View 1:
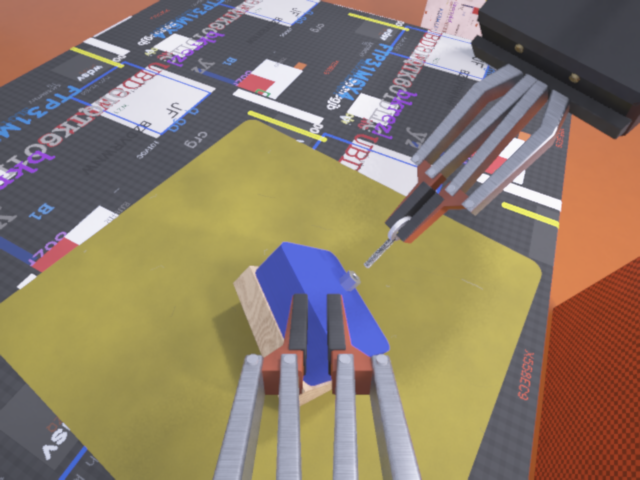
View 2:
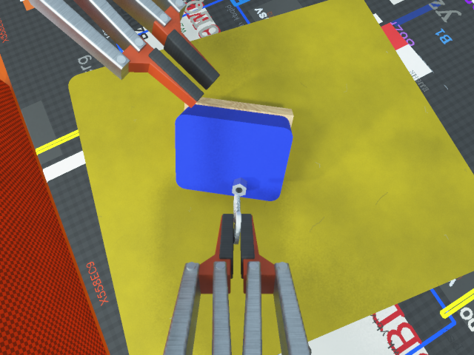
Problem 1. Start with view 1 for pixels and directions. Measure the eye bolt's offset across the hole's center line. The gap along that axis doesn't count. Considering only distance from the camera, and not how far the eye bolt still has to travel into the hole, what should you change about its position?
Move it farther from the camera
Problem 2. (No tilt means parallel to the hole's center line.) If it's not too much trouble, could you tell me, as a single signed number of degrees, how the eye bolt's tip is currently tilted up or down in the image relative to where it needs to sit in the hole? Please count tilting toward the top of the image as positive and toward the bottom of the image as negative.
-6°
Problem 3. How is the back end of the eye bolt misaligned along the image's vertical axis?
Tilted up
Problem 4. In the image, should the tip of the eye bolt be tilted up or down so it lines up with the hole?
up
